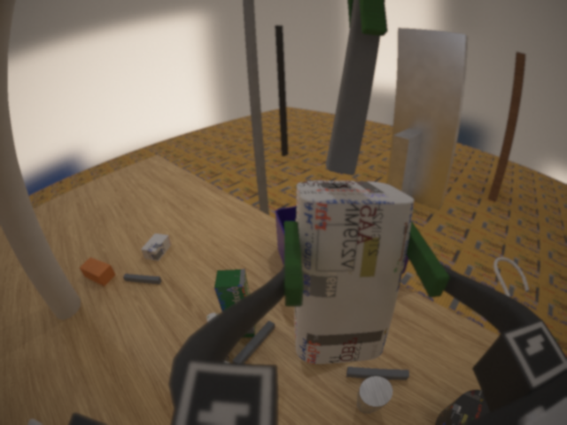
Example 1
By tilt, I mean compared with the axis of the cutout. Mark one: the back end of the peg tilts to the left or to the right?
right
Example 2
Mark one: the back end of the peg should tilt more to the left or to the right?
left
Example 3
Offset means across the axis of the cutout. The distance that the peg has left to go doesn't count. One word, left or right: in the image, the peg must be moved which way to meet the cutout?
left
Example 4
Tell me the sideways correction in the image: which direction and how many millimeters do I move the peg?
Left, 1 mm
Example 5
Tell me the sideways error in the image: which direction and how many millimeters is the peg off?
Right, 1 mm
